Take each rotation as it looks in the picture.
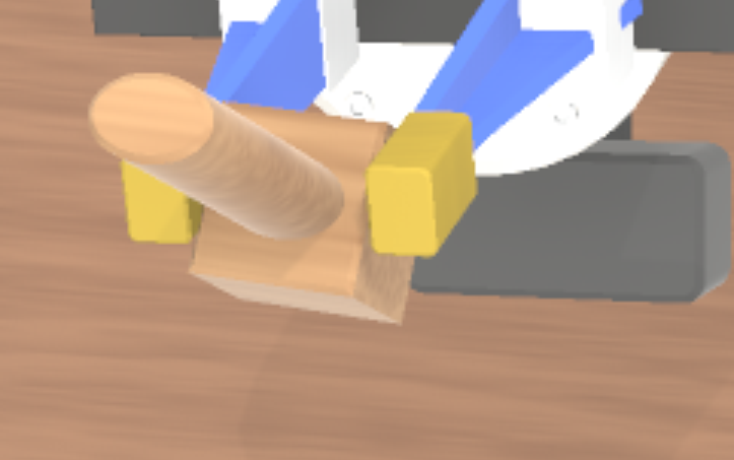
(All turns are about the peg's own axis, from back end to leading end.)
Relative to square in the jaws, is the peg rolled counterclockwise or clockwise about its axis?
clockwise
